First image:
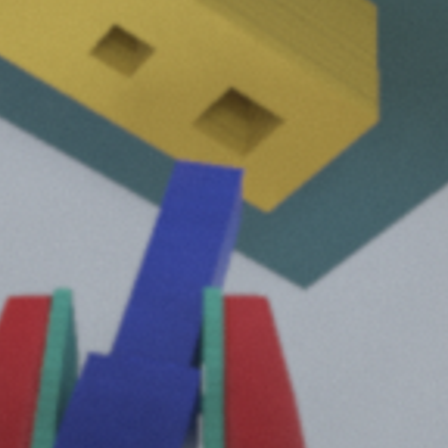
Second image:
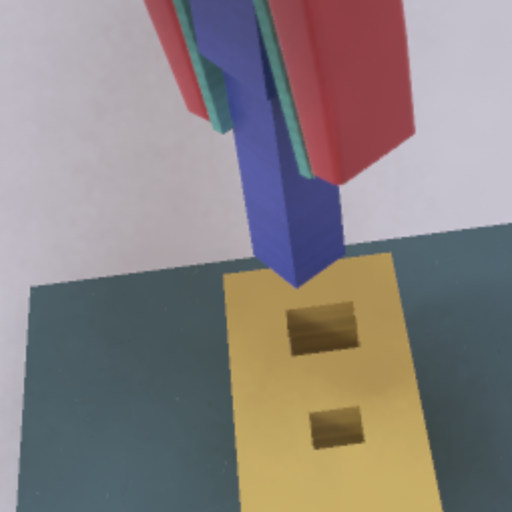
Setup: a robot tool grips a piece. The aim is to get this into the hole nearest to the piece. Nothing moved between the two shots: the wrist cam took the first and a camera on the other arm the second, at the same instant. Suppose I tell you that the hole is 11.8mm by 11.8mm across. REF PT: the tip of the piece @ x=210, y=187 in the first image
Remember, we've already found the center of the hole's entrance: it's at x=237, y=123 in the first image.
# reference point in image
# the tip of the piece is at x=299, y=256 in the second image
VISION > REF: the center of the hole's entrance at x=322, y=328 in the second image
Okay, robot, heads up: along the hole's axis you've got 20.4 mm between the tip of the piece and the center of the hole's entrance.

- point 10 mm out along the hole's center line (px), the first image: x=232, y=163
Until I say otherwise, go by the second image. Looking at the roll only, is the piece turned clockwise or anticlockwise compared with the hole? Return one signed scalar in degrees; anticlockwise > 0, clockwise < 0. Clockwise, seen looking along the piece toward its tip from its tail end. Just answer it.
36
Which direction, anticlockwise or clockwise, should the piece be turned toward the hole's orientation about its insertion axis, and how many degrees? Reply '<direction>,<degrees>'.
clockwise,36
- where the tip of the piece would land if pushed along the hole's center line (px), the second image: x=313, y=349
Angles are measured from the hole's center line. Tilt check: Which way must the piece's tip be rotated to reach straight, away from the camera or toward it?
The tip must be rotated 7° toward the camera.
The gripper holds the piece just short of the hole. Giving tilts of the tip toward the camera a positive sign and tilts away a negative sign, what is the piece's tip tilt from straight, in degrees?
-7°
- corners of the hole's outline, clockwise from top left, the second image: x=285, y=310, x=353, y=301, x=360, y=347, x=290, y=356
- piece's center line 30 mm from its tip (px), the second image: x=281, y=114
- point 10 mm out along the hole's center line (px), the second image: x=316, y=284
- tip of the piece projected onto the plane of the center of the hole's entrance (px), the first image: x=221, y=101
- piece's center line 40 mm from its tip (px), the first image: x=148, y=389
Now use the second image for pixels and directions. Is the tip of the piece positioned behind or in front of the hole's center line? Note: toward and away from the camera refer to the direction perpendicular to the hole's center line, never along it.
in front
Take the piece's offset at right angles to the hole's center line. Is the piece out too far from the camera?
No
